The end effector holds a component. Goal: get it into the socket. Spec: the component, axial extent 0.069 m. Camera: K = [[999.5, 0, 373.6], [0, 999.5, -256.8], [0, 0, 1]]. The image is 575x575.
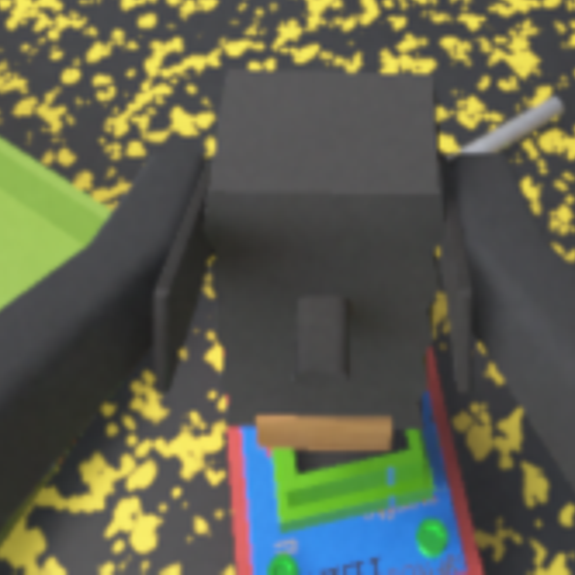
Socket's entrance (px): (343, 398)
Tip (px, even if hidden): (326, 382)
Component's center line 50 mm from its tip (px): (327, 211)
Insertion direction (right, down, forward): [-0.01, 0.81, 0.59]
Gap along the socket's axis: 0.0278 m
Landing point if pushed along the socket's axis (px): (328, 445)
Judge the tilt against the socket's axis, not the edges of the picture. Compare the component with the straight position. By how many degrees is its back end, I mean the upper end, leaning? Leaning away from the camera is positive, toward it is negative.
+4°
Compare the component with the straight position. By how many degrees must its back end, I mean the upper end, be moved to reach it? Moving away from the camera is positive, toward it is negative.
-4°
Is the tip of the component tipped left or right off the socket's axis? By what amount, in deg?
Left, 1°
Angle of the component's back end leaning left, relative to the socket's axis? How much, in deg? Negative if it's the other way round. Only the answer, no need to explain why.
-1
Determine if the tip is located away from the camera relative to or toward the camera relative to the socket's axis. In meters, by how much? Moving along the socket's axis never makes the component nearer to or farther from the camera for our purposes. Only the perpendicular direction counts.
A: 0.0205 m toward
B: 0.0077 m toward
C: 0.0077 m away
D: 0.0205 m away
B
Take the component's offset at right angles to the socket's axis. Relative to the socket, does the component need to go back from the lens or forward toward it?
Back from the lens, 7.7 mm.
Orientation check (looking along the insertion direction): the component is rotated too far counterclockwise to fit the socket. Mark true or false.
False
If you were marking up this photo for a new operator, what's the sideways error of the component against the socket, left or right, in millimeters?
Left, 3.2 mm
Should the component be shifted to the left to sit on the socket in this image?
No
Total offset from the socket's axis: 0.0083 m
